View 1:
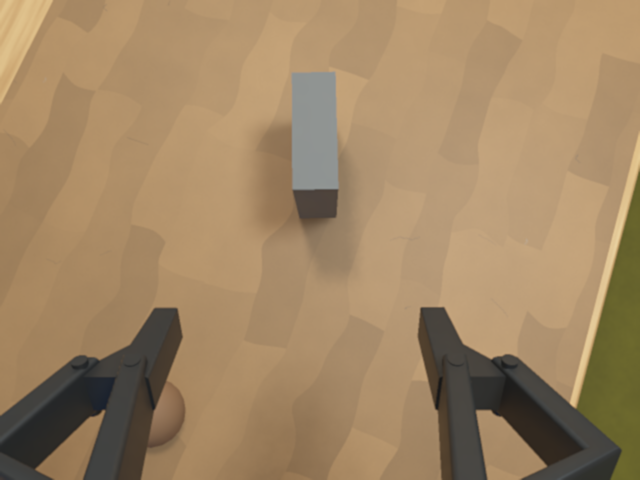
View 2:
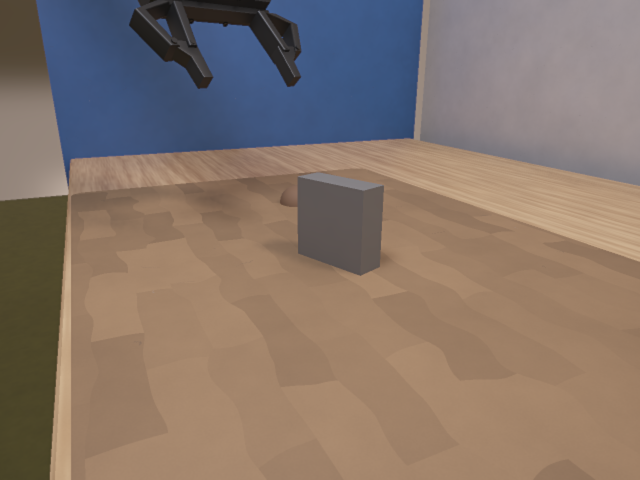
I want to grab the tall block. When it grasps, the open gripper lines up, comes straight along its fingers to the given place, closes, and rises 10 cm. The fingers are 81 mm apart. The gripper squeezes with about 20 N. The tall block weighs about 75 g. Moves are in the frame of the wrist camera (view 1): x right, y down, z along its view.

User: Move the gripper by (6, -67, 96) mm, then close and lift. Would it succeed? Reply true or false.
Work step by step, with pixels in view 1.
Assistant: Open fingertips: (241, 167) and (395, 166)
Their height above the table: 43 mm
Way in: clear.
The fingers overlap it by 25 mm from their tips.
Width at the pads: 22 mm
Once gripped, the pads press on it head-on.
Weight: about 75 g
Center of mass: (315, 151)
The pads can hold that.
Answer: true
